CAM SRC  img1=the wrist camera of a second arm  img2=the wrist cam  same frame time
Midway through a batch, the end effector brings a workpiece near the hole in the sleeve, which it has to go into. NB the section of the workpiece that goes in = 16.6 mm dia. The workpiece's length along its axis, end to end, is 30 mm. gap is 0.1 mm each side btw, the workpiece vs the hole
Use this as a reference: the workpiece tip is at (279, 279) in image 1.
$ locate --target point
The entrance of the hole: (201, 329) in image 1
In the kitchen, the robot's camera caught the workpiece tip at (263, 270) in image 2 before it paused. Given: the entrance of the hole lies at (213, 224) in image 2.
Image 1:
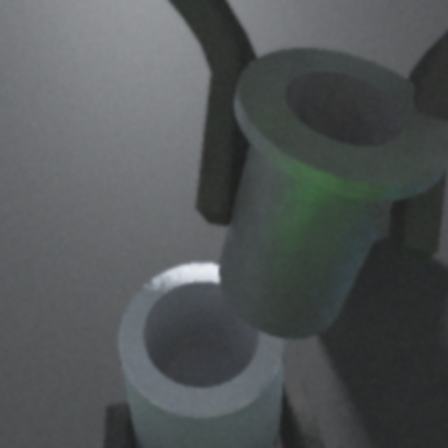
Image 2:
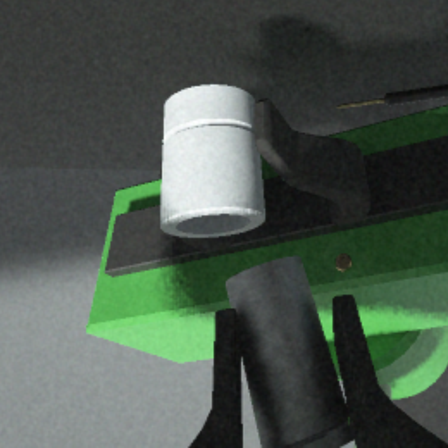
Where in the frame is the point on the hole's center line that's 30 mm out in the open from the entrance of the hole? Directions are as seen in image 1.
(191, 172)

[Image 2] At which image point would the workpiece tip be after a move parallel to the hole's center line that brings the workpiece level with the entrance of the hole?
(259, 216)

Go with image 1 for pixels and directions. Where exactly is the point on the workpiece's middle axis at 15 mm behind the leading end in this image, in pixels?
(308, 202)

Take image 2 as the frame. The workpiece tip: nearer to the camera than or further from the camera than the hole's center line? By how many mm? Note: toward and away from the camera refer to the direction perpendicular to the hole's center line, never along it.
3.1 mm nearer

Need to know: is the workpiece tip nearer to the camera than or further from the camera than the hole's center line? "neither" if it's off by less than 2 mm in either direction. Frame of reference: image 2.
Nearer

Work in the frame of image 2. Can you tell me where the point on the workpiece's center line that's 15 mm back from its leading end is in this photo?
(285, 353)

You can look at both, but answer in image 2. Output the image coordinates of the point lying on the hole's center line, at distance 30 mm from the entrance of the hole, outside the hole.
(217, 388)

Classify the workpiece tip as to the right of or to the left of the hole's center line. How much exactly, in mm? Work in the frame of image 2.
10.4 mm right

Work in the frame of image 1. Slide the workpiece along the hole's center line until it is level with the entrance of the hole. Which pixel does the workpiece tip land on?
(276, 330)

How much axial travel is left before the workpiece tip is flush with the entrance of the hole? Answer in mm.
11.1 mm

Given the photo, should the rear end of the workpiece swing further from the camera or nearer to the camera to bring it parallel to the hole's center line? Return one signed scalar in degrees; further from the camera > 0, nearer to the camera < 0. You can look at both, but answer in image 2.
+1
